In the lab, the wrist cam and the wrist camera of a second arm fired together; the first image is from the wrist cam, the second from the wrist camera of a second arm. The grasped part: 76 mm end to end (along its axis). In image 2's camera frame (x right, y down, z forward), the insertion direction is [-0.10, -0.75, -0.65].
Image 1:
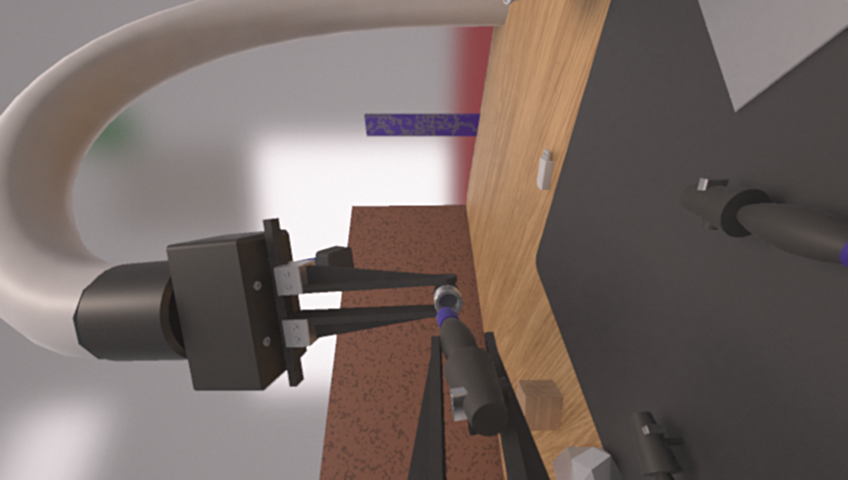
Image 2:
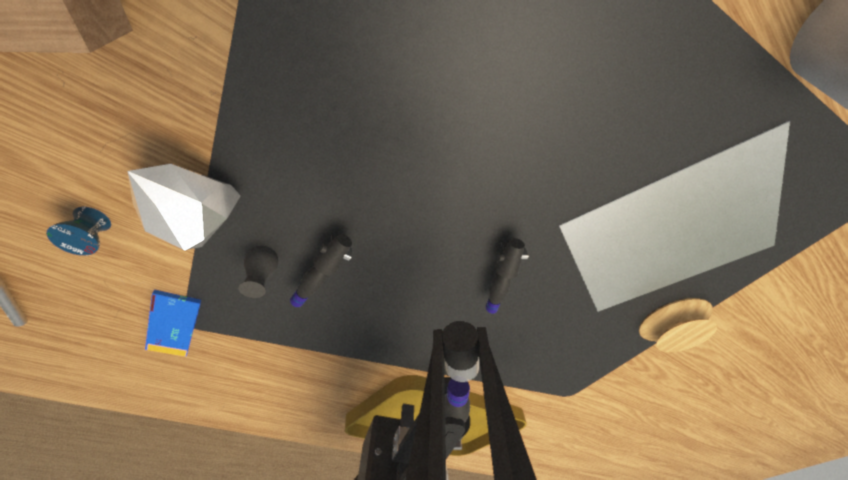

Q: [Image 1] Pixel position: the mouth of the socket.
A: [448, 303]
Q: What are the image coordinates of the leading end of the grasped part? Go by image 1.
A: [446, 316]
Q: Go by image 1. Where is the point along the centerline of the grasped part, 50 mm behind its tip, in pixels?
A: [469, 371]
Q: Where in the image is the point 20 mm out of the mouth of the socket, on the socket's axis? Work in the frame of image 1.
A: [451, 315]
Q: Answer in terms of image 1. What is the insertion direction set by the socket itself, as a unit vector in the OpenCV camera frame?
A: [0.00, -0.12, 0.99]
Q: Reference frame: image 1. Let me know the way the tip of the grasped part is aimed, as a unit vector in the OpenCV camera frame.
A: [-0.11, -0.21, 0.97]
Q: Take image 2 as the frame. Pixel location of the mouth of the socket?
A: [462, 366]
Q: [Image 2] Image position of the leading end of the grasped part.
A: [458, 386]
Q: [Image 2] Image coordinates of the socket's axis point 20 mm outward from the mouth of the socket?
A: [463, 388]
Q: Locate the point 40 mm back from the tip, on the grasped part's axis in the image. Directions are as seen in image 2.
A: [454, 415]
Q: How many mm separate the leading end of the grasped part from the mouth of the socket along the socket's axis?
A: 14 mm
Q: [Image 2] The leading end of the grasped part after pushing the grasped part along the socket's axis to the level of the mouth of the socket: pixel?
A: [457, 371]
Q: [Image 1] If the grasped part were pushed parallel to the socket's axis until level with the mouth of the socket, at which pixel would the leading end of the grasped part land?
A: [445, 307]
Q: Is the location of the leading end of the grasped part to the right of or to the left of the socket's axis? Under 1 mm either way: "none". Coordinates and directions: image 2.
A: left
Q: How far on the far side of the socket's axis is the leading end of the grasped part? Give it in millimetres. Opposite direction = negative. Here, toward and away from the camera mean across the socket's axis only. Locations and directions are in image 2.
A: -2
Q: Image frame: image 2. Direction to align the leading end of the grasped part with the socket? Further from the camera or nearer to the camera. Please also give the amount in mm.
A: further, 2 mm
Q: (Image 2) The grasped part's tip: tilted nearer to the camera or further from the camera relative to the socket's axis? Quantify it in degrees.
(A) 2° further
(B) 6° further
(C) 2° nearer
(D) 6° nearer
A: D
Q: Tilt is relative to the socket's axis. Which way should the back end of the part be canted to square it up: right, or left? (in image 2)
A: It should be canted right.
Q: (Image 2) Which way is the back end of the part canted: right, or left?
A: It's canted left.
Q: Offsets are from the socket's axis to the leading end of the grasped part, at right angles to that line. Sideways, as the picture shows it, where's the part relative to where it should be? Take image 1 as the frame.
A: Too far left
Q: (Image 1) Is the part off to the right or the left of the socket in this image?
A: The left
